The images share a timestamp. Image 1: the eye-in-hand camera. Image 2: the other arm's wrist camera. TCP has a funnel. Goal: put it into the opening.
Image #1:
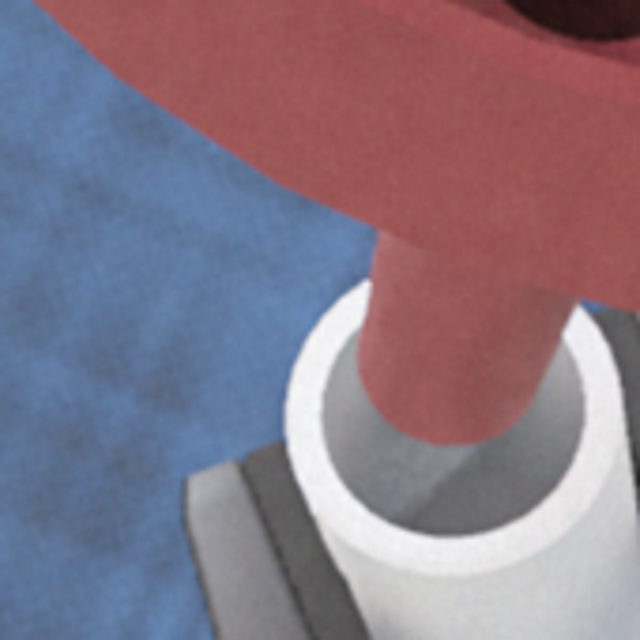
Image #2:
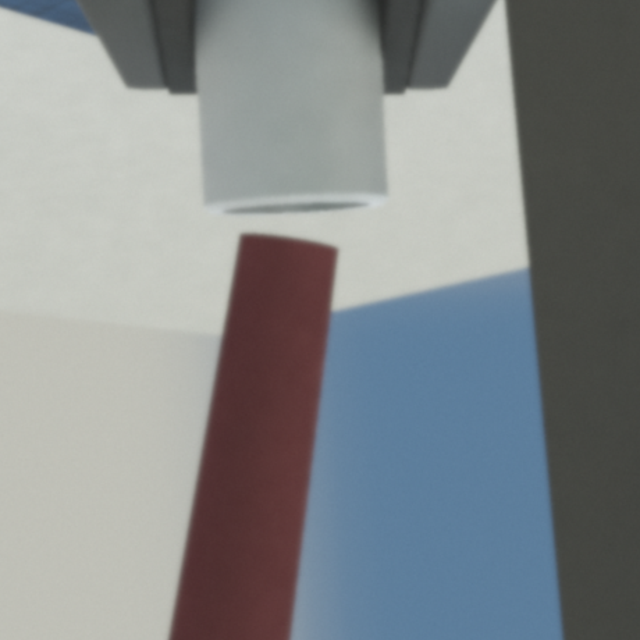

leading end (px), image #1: x=449, y=358
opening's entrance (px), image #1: x=453, y=410
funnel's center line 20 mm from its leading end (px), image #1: x=515, y=161
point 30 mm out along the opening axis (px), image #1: x=373, y=131
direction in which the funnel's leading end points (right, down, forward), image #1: [-0.18, 0.32, 0.93]
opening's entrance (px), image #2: x=296, y=208
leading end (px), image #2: x=289, y=241
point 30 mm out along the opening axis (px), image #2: x=316, y=616
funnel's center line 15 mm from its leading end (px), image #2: x=259, y=442
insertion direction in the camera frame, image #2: [-0.05, -1.00, -0.02]
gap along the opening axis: 2.3 mm
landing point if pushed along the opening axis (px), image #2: x=287, y=210
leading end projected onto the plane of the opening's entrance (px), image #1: x=454, y=376
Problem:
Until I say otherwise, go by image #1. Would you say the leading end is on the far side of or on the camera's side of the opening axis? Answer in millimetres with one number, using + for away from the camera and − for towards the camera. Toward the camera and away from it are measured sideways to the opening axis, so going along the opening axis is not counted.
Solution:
1.4
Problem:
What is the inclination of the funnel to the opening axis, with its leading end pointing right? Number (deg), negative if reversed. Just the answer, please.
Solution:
-12
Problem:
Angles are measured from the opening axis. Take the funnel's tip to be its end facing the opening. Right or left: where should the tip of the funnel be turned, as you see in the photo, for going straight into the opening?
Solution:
right
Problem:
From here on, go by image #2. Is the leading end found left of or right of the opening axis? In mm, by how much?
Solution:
0.6 mm left
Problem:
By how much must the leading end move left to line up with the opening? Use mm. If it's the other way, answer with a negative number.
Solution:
-0.6
